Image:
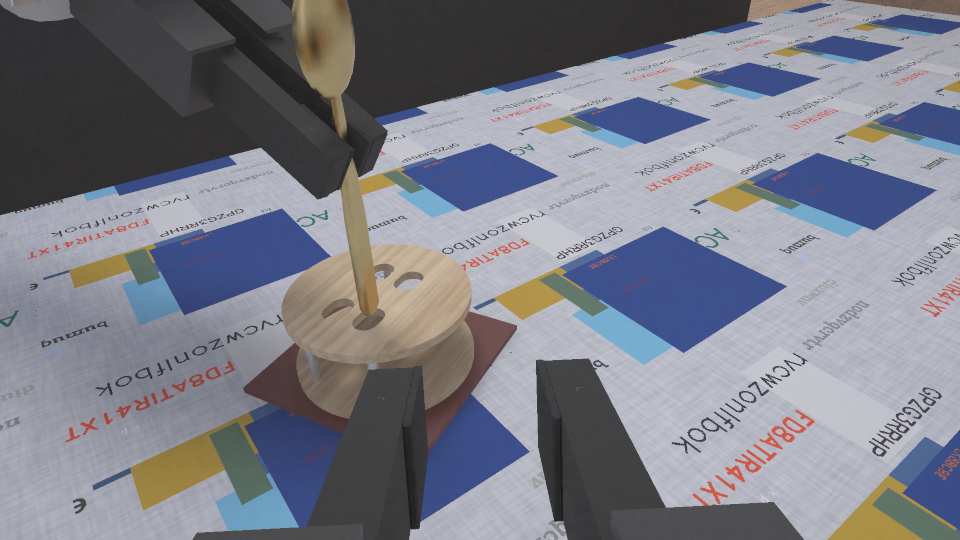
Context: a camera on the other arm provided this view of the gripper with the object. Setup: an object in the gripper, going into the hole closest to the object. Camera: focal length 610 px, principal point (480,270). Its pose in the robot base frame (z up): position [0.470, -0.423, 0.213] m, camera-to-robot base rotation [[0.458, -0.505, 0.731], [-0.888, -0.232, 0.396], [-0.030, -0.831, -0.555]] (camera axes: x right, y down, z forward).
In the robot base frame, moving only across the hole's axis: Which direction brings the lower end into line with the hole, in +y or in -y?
+y
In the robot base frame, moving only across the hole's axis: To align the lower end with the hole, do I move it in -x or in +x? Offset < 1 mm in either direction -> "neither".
+x
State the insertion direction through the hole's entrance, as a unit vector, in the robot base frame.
[0.00, 0.00, -1.00]
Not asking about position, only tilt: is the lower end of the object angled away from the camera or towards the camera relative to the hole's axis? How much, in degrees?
0.0 deg
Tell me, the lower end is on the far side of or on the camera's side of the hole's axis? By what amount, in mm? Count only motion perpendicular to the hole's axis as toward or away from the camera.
Camera's side, 4.5 mm
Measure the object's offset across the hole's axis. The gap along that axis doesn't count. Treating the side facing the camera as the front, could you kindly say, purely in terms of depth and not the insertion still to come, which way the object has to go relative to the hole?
Toward the back
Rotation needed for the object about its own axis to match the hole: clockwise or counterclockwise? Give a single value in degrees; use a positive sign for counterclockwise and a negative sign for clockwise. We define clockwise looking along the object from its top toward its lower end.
4.7
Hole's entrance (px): (368,318)
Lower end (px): (370,312)
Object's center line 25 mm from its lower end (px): (362,264)
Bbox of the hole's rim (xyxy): [352, 308, 384, 330]
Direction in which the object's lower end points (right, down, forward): [0.03, 0.83, 0.56]
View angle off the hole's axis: 52.8 deg
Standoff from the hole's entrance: 6.9 mm
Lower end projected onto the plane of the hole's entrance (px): (372,324)
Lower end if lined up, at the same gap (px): (366,306)
